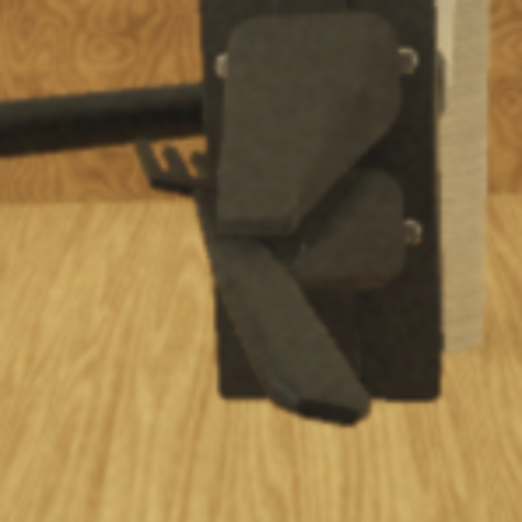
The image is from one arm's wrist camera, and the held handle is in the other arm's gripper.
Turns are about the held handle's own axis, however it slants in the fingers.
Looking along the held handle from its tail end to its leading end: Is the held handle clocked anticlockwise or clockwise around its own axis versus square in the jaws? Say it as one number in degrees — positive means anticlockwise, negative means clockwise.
16

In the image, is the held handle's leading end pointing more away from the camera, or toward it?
toward
